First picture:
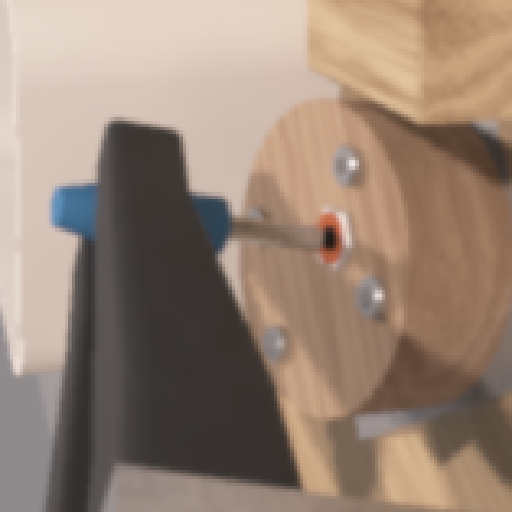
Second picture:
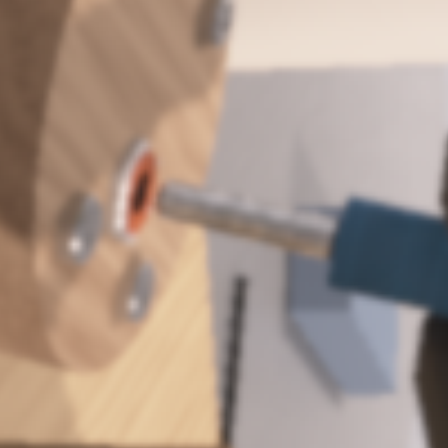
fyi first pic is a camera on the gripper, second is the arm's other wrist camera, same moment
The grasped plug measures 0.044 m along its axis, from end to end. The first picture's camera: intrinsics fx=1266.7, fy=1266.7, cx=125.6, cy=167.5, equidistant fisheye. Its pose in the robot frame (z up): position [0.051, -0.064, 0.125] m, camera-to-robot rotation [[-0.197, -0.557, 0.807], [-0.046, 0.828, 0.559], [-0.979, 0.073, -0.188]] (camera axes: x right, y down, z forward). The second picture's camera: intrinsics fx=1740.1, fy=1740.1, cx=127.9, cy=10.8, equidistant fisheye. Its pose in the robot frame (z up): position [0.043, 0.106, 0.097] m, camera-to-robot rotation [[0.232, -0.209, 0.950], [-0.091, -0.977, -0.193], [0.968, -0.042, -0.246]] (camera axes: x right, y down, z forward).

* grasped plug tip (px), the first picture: (319, 238)
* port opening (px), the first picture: (329, 238)
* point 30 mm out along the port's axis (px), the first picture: (160, 242)
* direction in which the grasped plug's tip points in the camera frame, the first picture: [0.93, 0.13, 0.35]
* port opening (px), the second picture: (140, 192)
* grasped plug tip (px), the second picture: (159, 196)
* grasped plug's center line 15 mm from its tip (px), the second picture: (308, 233)
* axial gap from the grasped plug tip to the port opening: 2.0 mm
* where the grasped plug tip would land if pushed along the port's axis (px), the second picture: (140, 192)
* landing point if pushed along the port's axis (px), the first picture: (330, 238)
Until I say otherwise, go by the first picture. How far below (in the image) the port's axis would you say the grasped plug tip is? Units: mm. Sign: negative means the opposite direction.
0.1
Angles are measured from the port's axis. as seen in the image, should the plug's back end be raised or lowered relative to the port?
it should be lowered.
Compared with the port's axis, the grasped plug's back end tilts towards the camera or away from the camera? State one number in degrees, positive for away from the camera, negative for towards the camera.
2.2
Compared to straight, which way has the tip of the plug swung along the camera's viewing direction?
Toward the camera
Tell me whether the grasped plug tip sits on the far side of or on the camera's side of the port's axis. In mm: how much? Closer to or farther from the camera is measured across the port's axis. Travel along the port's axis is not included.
0.1 mm to the camera's side
